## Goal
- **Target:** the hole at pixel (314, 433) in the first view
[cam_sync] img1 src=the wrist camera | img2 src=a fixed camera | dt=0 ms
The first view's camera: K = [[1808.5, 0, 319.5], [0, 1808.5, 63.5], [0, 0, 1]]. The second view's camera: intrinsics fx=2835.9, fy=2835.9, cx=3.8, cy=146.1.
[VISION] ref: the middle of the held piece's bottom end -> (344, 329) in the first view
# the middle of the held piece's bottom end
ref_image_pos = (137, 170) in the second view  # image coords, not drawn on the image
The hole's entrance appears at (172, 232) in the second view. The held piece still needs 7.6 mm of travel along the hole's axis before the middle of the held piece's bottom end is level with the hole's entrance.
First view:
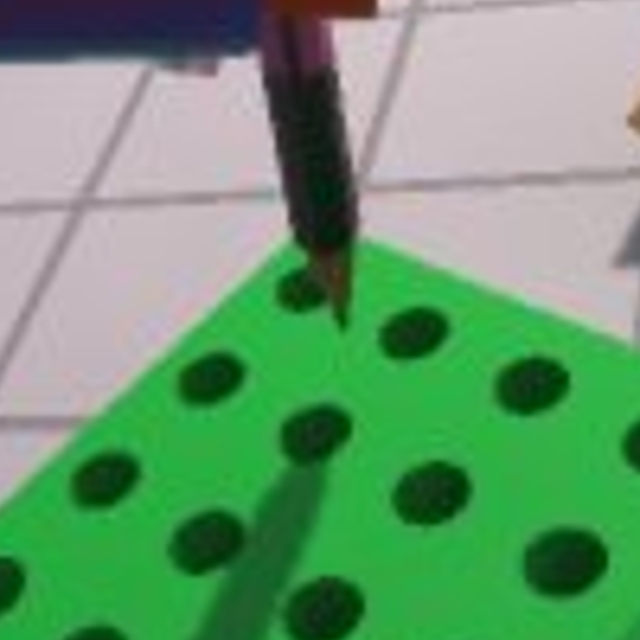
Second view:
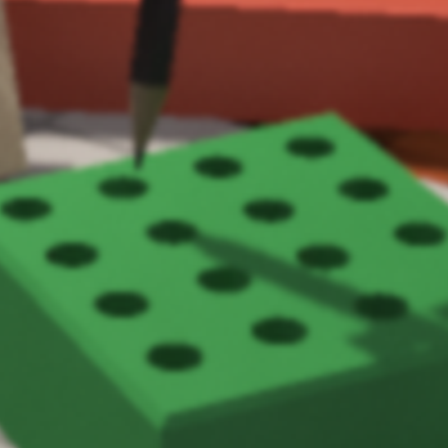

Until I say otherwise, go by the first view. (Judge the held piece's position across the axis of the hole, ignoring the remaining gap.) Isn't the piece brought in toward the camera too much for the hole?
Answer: No

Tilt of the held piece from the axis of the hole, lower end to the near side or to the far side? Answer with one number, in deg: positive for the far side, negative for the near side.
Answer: 6

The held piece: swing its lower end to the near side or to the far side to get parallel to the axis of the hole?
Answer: near side

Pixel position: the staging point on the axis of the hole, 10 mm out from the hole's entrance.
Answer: (291, 374)

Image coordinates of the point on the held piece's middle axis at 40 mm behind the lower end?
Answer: (300, 75)

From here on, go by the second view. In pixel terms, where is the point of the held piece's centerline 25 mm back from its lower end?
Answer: (156, 32)

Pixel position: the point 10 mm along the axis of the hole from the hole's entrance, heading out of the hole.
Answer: (172, 179)

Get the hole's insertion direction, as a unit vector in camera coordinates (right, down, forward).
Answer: [0.01, 0.90, 0.44]

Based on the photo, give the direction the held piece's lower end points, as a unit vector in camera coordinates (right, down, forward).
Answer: [-0.11, 0.93, 0.35]

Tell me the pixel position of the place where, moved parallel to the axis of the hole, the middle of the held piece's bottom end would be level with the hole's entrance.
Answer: (136, 209)

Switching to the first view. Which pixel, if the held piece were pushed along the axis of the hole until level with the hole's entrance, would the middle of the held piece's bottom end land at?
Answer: (359, 373)
